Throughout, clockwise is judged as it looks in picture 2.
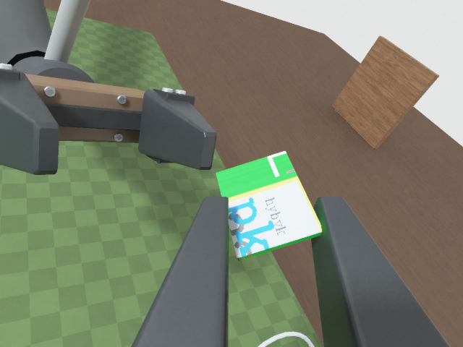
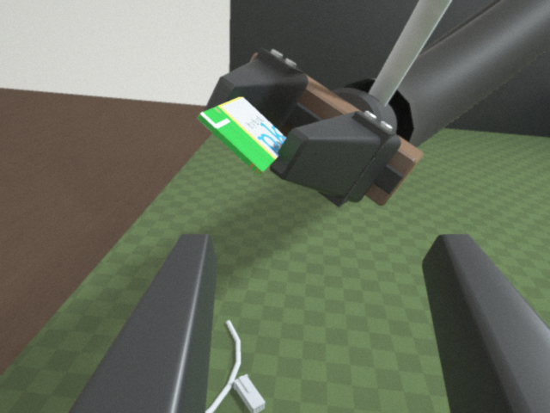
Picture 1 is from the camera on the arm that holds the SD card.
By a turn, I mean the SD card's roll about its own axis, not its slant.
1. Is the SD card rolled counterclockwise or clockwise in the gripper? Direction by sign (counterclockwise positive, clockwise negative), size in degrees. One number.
-13
